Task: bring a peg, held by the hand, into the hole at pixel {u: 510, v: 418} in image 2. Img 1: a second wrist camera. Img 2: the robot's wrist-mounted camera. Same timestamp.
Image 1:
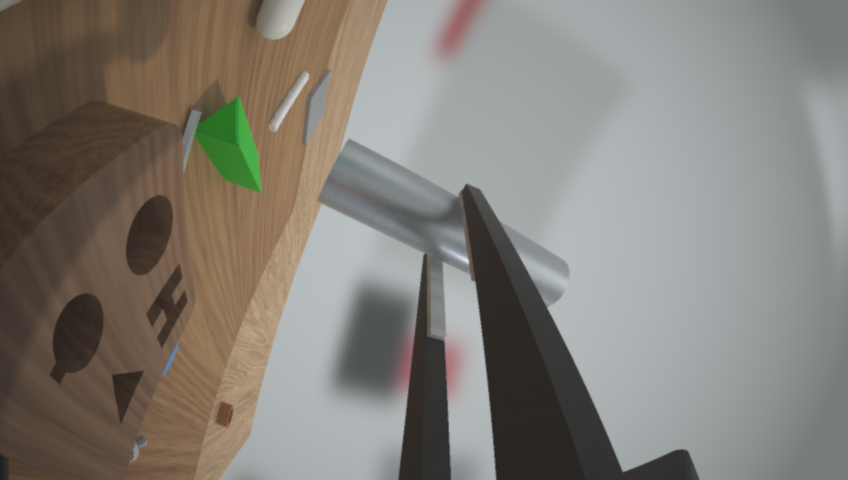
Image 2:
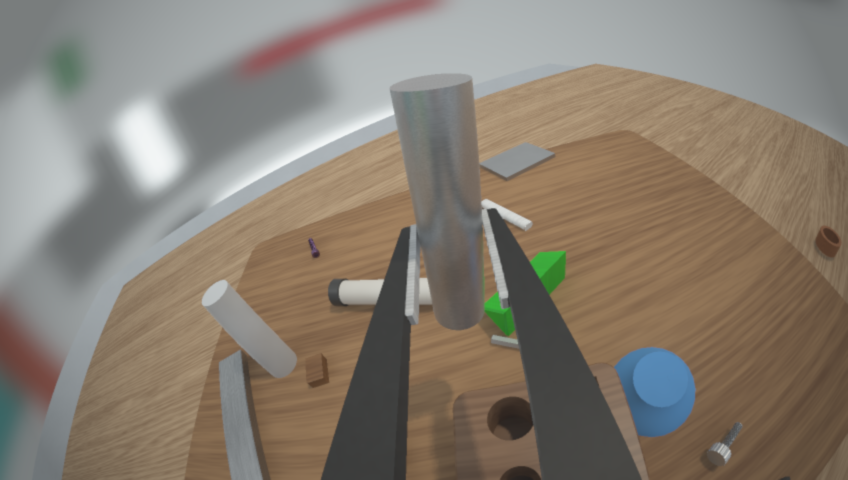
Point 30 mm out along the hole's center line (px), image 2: (507,395)
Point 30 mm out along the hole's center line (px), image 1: (241,274)
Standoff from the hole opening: 42.1 mm
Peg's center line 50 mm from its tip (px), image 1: (462,236)
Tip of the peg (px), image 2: (459,309)

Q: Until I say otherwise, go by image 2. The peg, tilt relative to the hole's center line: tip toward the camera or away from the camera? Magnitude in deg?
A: Away, 1 degree
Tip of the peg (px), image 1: (332,169)
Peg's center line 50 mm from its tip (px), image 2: (448,217)

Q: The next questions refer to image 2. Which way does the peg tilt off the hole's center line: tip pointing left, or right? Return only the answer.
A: Left

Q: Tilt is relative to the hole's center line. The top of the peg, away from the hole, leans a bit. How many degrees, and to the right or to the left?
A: 7° to the right
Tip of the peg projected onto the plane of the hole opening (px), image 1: (220,131)

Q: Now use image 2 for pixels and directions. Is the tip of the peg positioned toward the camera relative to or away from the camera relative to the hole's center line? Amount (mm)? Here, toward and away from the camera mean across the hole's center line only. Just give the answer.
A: Away, 40.5 mm
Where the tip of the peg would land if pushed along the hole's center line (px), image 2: (473,355)
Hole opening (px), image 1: (151,235)

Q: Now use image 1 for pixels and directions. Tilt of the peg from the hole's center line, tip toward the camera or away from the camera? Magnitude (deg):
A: Toward, 4 degrees

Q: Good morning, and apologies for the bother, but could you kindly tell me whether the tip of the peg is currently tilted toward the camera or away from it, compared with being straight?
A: Toward
